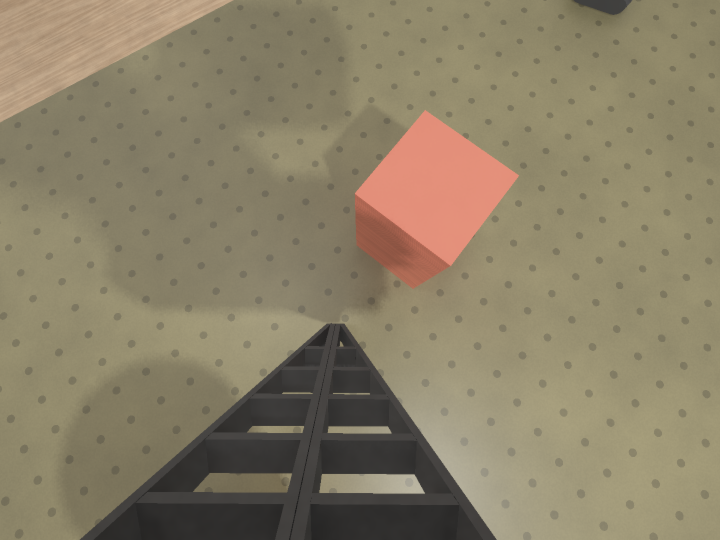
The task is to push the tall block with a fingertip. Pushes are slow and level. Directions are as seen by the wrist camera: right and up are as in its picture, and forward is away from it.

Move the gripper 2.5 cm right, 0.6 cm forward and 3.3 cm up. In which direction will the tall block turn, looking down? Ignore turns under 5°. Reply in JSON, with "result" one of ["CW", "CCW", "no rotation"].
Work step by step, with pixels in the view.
The push goes from (335, 331) to (392, 254).
In the view, it goes mostly up.
The center of mass is at (417, 218). Projected to the push's height, it's at (410, 232).
The push's line passes through the center of mass.
Pushing up, through the center of mass, slides it with almost no turn.
Answer: {"result": "no rotation"}

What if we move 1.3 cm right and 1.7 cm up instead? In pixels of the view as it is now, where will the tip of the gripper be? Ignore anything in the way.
(366, 291)

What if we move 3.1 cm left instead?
(263, 331)

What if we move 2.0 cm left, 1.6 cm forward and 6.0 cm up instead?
(296, 200)

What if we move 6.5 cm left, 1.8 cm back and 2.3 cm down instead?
(154, 402)
